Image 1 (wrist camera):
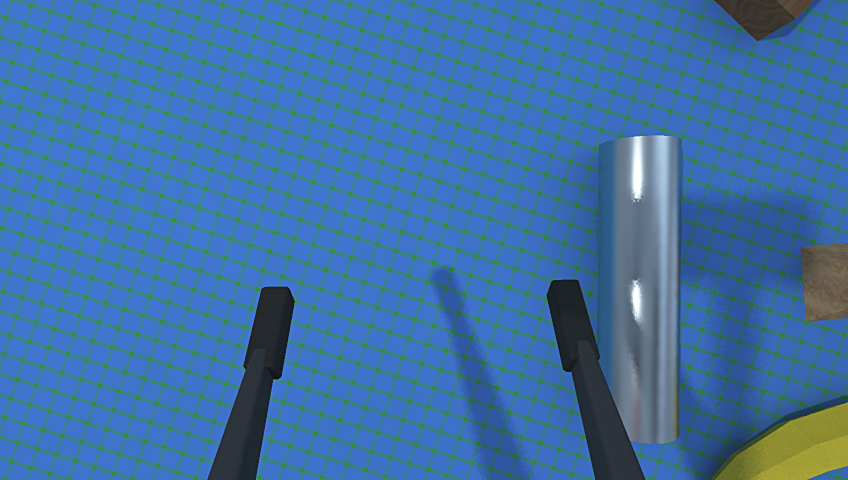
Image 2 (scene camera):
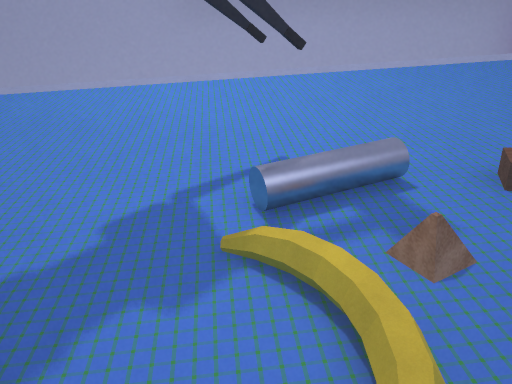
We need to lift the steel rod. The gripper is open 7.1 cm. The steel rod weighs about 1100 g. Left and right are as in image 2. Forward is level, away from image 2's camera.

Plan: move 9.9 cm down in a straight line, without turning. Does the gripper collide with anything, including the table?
No.
